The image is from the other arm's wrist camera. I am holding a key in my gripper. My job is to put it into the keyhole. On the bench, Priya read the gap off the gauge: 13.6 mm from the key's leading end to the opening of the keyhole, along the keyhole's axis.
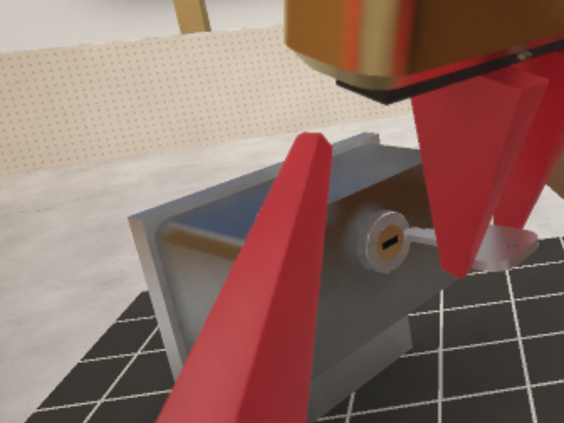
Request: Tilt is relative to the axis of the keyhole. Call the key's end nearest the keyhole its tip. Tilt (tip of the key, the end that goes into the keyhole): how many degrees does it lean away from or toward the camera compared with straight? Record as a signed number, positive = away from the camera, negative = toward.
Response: -2.4°
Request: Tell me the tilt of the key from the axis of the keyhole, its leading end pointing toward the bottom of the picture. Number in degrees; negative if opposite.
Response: 1.6
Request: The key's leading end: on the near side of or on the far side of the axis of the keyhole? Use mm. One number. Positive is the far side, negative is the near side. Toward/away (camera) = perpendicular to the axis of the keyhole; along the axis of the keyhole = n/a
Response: -7.8
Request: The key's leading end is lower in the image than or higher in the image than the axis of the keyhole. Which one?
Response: higher
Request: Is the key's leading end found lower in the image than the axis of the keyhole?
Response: no
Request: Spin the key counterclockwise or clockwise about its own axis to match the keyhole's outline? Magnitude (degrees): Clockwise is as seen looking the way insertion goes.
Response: Can't tell exactly from this view: probably between 5.0° clockwise and 23.0° counterclockwise. I'd look again from closer, or from another side.
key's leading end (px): (406, 232)
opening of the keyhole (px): (390, 242)
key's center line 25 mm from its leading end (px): (462, 241)
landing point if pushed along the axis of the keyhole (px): (379, 226)
